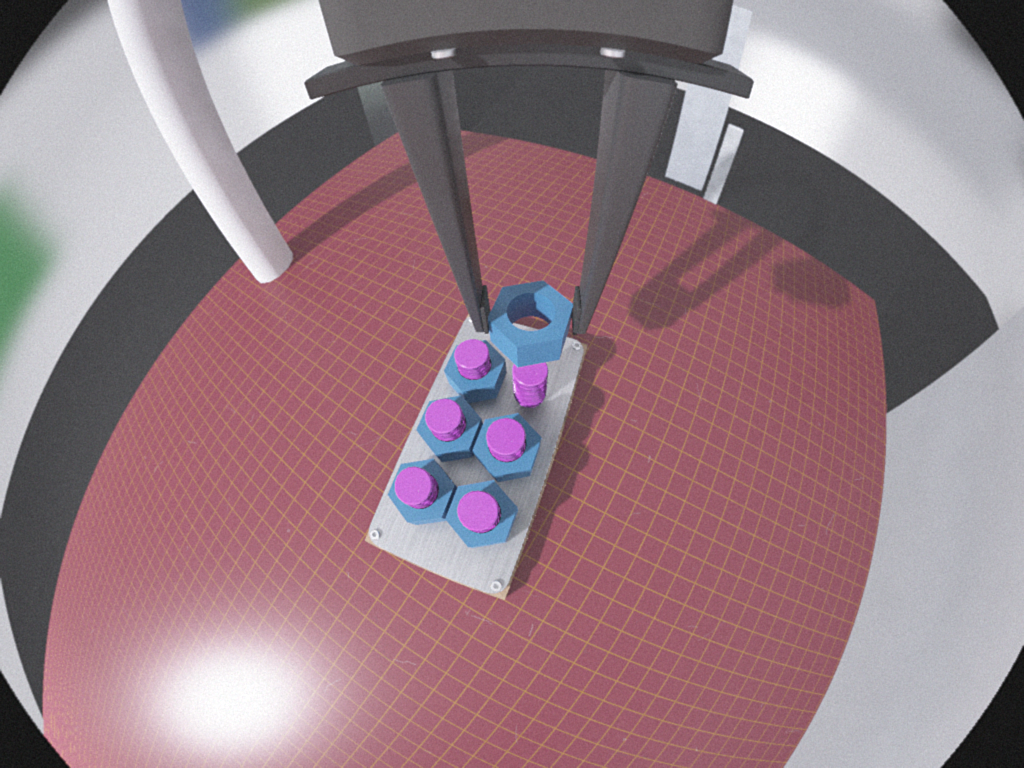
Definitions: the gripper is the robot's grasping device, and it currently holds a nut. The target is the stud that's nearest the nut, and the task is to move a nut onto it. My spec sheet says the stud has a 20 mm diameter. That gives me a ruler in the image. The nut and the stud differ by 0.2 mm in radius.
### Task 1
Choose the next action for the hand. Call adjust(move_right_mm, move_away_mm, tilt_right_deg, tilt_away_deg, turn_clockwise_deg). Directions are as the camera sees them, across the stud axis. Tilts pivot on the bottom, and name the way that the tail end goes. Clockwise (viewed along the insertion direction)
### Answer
adjust(0.0, 0.0, 0, 0, 0)
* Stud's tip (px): (530, 369)
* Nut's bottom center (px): (530, 334)
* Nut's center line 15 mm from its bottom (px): (530, 314)
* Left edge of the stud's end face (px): (513, 369)
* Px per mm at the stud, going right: 1.9
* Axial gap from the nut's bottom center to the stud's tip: 33.1 mm
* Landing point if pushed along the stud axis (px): (530, 369)
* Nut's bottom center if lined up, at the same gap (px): (530, 334)
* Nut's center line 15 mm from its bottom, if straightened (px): (531, 314)
